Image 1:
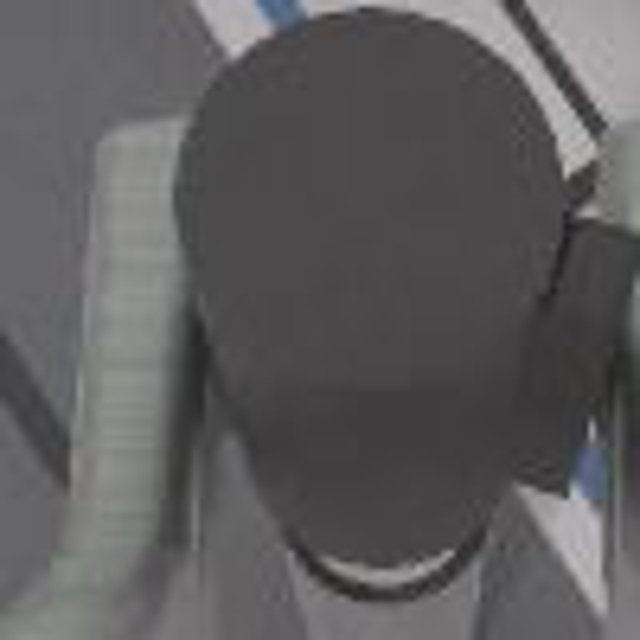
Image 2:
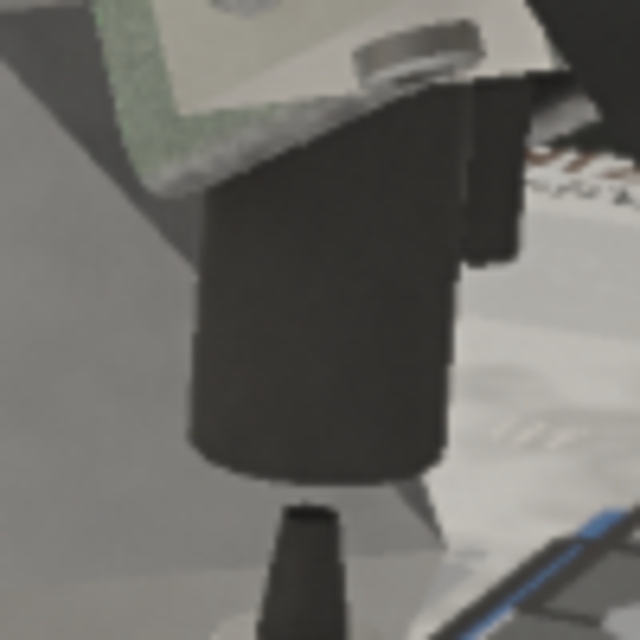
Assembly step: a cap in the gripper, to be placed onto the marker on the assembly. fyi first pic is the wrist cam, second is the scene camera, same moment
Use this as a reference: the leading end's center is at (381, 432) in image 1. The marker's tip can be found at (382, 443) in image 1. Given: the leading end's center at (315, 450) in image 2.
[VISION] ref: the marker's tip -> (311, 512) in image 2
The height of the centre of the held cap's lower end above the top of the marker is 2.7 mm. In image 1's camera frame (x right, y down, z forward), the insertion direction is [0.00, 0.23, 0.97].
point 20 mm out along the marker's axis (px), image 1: (377, 350)
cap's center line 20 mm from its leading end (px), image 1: (376, 334)
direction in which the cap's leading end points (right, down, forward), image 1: [0.00, 0.23, 0.97]
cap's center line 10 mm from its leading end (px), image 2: (332, 217)
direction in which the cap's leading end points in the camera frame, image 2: [-0.01, 0.95, 0.32]
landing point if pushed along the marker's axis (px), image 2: (311, 512)
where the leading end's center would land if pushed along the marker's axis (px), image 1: (382, 443)
